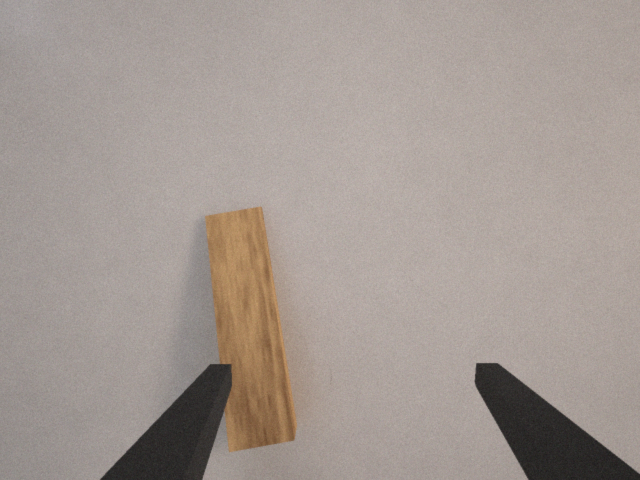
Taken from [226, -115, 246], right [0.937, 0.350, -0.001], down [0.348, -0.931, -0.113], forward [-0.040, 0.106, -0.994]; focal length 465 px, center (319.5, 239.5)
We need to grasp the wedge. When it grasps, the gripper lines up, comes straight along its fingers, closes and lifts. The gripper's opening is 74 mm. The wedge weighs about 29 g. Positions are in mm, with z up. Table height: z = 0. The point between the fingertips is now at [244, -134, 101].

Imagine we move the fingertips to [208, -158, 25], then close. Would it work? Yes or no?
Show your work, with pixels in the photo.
Open fingertips: [170, 368] and [330, 367]
Their height above the table: 25 mm
Way in: clear.
Between the pads: nothing. They close 5 mm short of it.
Answer: No

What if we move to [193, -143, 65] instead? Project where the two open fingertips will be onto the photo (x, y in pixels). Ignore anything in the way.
[116, 331] and [309, 330]

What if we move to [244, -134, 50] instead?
[255, 352] and [434, 351]

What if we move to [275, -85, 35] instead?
[362, 269] and [526, 268]

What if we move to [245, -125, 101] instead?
[244, 345] and [486, 344]
